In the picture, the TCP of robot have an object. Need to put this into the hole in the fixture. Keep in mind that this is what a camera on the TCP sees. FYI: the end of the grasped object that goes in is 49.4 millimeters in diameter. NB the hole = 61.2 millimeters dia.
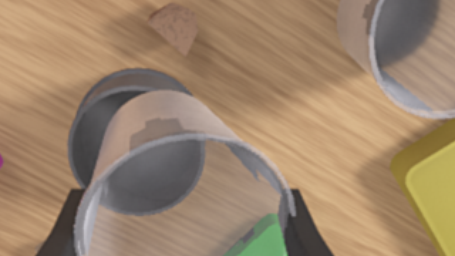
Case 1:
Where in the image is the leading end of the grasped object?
(163, 149)
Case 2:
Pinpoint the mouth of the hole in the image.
(136, 155)
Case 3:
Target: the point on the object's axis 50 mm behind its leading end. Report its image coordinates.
(180, 211)
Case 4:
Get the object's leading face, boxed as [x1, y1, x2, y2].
[103, 90, 221, 200]
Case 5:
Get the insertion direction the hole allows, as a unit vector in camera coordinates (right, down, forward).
[-0.02, -0.46, 0.89]
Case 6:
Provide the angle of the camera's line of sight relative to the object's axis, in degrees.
24.4°
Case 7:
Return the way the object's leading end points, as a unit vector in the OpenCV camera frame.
[-0.15, -0.52, 0.84]
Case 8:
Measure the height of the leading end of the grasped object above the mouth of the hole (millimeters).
26.0 mm
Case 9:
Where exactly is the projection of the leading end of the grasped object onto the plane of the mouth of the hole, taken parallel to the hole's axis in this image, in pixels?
(164, 130)
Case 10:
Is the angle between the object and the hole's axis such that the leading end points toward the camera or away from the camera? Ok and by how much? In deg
Toward, 3.1°
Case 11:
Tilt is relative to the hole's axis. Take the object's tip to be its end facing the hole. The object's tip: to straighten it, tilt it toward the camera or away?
Away, by 3.1°.
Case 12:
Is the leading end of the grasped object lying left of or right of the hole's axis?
Right
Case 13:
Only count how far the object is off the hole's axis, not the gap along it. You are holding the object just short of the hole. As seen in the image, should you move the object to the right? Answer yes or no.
No
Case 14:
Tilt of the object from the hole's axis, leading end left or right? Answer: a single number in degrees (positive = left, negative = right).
8.1
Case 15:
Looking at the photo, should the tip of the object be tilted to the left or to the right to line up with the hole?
To the right.
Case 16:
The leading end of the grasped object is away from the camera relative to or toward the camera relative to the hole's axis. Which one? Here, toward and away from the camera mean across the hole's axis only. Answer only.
Toward
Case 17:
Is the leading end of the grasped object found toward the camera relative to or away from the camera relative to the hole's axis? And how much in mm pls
Toward, 14.1 mm
